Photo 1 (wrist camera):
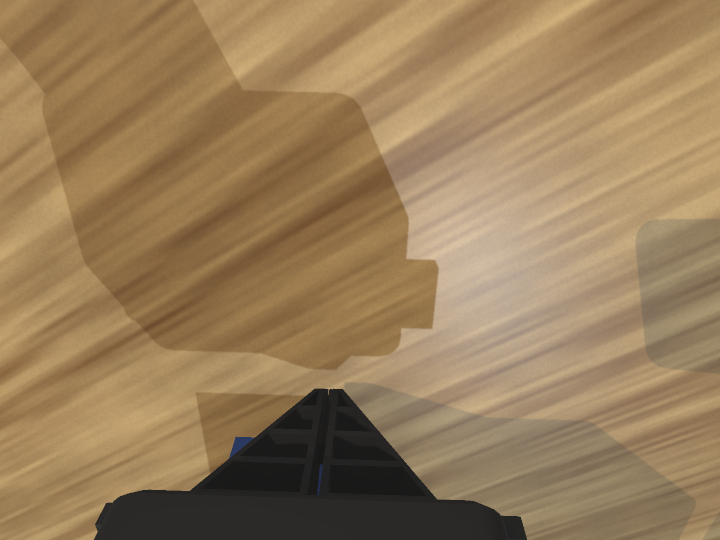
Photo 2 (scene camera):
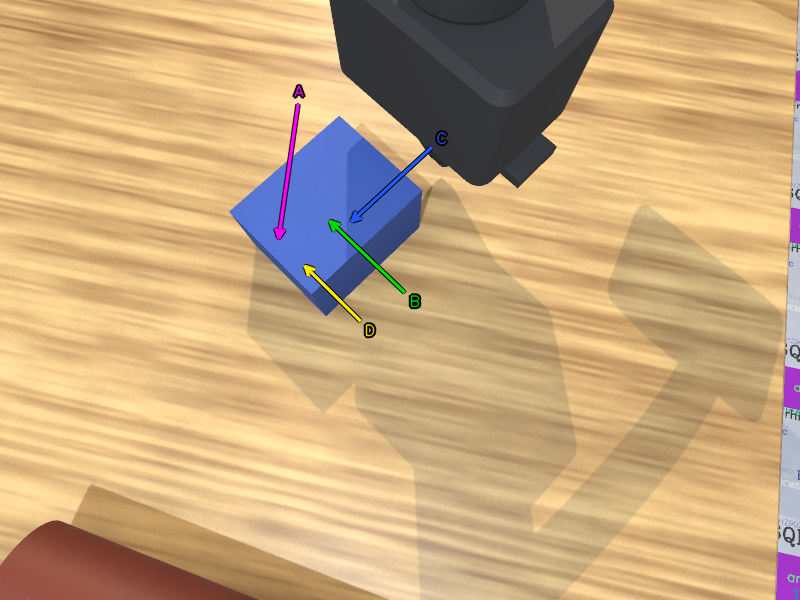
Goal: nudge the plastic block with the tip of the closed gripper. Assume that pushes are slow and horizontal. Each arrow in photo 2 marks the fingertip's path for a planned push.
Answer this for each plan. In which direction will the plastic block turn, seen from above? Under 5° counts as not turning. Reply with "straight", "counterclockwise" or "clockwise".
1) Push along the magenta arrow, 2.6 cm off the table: counterclockwise
